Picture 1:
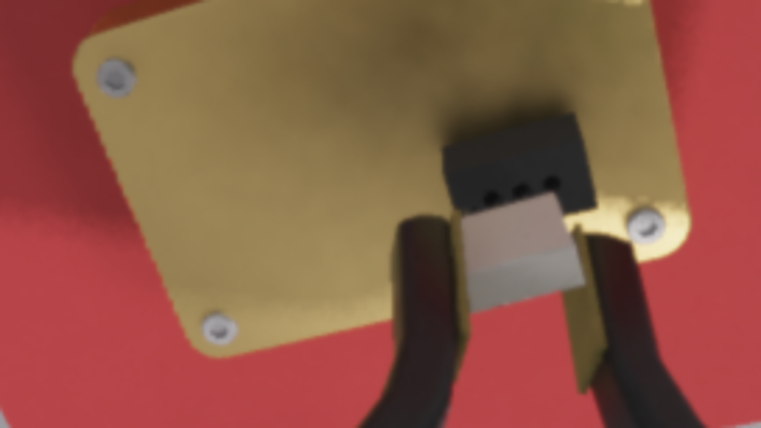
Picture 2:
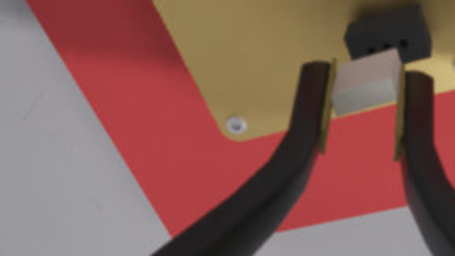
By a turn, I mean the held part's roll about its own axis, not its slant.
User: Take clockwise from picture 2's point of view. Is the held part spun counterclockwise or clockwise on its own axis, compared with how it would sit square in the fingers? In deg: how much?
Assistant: 24 degrees counterclockwise
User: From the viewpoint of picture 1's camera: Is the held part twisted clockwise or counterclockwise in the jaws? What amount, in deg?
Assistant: 24 degrees counterclockwise
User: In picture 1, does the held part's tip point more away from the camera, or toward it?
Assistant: Away
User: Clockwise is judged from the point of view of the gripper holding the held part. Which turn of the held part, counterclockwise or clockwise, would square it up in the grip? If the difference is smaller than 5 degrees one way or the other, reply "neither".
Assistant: Clockwise
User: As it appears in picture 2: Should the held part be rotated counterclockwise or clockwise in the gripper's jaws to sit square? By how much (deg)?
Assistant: 24 degrees clockwise
